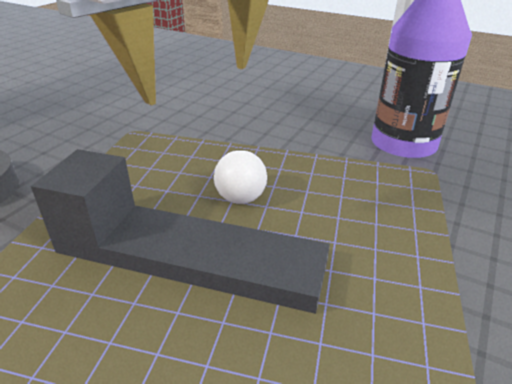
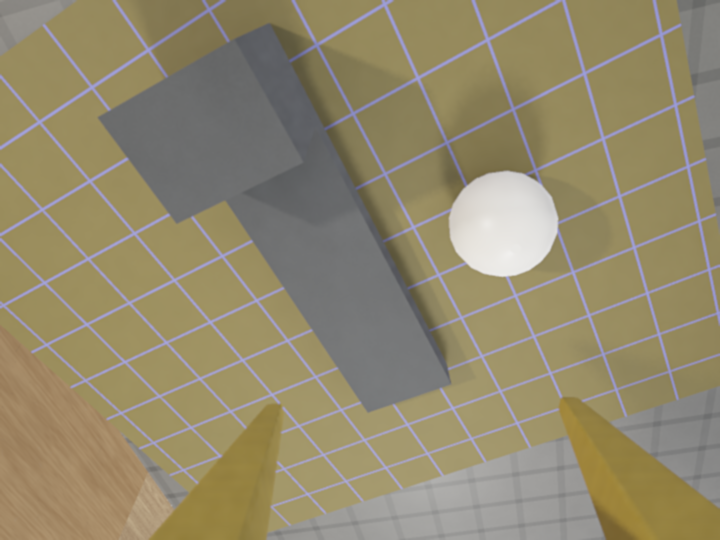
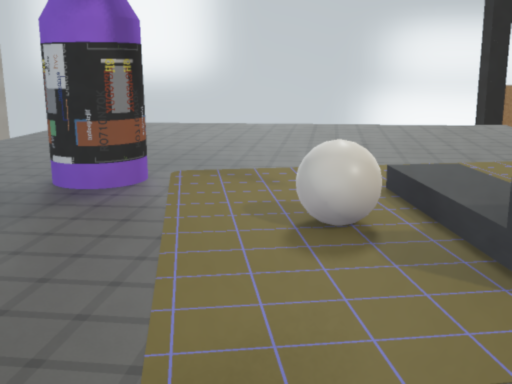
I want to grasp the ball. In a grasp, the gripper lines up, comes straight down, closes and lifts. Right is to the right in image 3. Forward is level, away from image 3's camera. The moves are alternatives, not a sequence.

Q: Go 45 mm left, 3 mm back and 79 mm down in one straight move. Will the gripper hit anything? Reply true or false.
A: false

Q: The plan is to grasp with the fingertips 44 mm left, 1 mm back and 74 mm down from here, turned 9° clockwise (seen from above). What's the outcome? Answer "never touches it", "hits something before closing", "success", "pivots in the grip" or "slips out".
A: slips out

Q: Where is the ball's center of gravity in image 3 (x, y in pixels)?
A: (338, 182)
